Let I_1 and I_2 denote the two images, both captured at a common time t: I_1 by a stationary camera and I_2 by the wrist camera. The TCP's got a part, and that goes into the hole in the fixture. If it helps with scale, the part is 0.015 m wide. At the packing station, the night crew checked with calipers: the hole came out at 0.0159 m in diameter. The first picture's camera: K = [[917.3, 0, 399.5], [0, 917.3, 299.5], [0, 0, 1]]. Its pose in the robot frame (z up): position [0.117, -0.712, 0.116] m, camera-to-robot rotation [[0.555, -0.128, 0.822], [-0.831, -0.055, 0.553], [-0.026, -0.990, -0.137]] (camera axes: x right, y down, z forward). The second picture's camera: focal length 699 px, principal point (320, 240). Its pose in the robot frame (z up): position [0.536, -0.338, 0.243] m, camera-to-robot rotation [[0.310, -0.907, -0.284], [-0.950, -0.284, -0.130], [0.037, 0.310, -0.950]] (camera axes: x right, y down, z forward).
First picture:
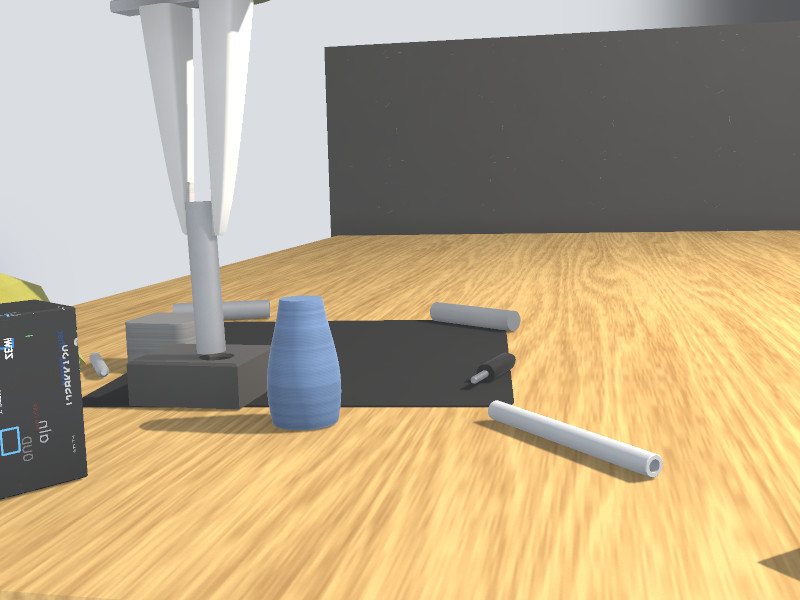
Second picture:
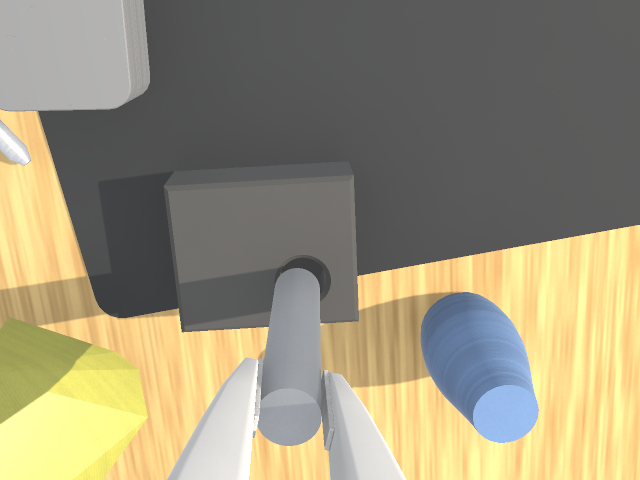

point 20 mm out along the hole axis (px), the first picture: (214, 319)
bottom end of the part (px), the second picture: (297, 289)
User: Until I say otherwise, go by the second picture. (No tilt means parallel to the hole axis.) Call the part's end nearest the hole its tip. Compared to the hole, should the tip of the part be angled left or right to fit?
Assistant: Left.
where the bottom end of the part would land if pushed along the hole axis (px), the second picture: (297, 285)
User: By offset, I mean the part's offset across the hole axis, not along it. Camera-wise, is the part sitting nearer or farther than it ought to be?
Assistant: farther
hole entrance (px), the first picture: (216, 356)
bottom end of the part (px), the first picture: (211, 351)
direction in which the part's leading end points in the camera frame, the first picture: [0.05, 0.99, 0.12]
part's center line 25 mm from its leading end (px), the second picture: (295, 320)
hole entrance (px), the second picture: (302, 281)
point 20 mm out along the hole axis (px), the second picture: (303, 305)
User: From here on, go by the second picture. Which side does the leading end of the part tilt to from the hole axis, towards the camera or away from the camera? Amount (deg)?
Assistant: 0°
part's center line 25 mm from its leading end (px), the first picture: (207, 304)
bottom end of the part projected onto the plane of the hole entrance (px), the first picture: (211, 357)
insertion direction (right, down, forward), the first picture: [0.03, 0.99, 0.14]
